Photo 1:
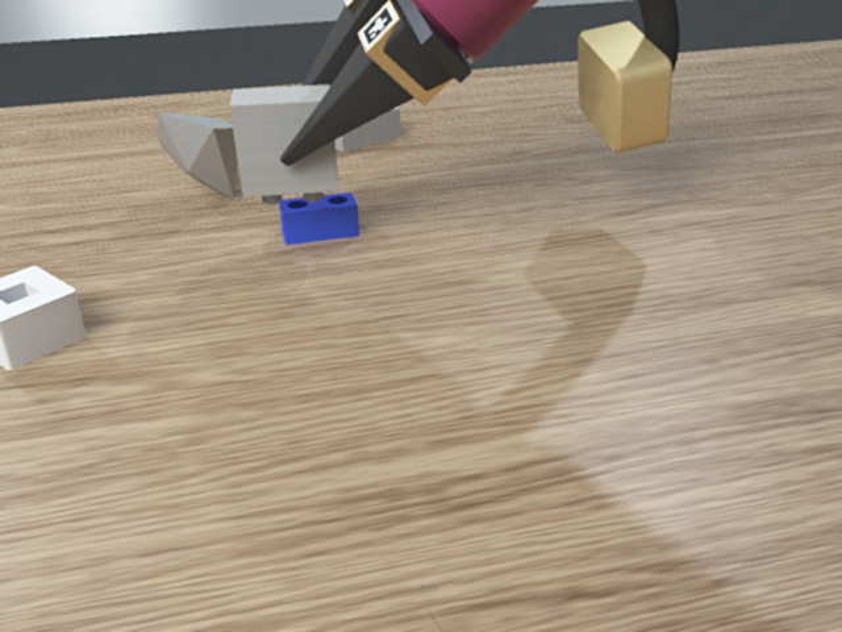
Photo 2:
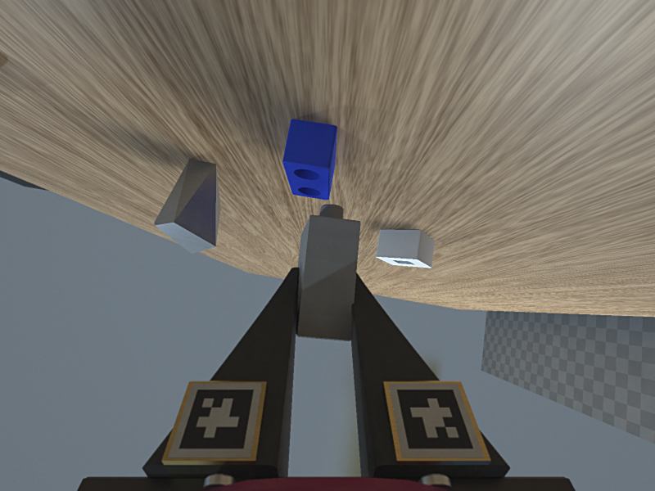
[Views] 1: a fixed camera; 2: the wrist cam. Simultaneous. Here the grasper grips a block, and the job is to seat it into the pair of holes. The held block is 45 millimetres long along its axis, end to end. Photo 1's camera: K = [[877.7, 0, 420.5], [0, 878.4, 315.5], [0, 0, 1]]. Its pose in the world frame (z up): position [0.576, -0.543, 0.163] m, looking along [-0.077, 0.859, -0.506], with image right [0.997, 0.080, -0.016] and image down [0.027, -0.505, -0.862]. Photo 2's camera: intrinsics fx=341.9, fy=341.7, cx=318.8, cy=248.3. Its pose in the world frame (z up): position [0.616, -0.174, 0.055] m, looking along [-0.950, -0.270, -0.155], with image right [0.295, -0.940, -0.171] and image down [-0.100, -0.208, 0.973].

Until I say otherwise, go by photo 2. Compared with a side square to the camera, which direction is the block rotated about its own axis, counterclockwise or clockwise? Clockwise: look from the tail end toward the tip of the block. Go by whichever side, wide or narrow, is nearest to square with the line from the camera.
clockwise

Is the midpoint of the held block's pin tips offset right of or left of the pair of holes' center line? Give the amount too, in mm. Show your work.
Tip at (328, 212), pair of holes at (308, 183)
Gap along the axis ≈ 6.1 mm
Pushed straight in, it lands at (331, 197)
Its miss has a component of 24.8 px right
Scale that way ≈ 2.7 px/mm
Offset = 24.8 / 2.7 = 9.2 mm
So: right, 9.2 mm

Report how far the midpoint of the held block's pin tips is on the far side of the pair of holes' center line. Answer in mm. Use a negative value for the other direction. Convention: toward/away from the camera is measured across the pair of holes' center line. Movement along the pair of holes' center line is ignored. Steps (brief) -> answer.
Photo 2: tip at (328, 212), pair of holes at (308, 183)
Photo 1: tip at (293, 199), pair of holes at (317, 202)
Let g be the gap along the axis, d the offset away from photo 2's camera, and s the offset to the right in photo 2
s ≈ 9.2 mm
In photo 2 it looks 9.1 mm out along the axis: 0.94 g + 0.33 d - 0.01 s = 9.1
In photo 1 it looks -10.0 mm across the axis (right is positive): -1.0 d + 0.04 s = -10.0
Solving: g = 6.1 mm, d = 10.4 mm
So: 10.4

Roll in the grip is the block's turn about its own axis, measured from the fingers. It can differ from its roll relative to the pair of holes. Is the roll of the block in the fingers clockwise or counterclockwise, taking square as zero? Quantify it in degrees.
clockwise, 7 degrees

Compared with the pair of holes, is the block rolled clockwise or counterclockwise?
clockwise

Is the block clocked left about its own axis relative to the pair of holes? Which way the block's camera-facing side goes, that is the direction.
no

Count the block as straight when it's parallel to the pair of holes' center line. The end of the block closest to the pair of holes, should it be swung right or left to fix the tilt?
It should be swung right.

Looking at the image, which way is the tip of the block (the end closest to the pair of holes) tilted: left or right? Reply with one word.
left

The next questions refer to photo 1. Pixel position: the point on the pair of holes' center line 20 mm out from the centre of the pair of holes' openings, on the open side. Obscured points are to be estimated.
(314, 157)

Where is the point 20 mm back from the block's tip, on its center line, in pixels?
(288, 154)

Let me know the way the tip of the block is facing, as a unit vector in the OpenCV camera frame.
[0.02, 0.82, 0.57]

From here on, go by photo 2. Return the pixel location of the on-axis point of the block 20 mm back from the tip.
(323, 264)

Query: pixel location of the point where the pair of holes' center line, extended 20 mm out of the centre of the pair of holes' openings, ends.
(298, 238)

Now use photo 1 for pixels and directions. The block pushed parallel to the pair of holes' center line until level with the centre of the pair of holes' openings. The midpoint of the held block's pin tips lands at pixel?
(294, 212)
